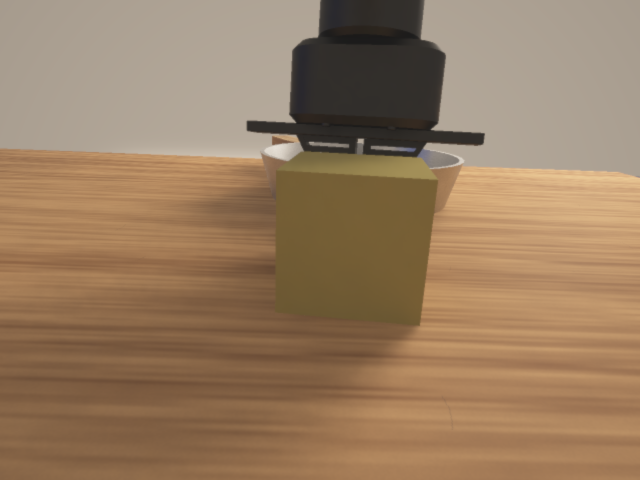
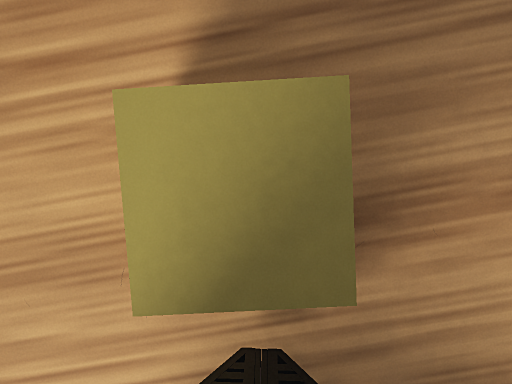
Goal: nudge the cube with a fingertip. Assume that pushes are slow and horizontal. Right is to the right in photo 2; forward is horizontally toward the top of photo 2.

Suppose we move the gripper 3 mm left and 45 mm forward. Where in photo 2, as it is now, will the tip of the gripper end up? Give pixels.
[252, 233]

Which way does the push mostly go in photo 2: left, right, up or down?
up

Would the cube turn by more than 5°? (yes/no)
no
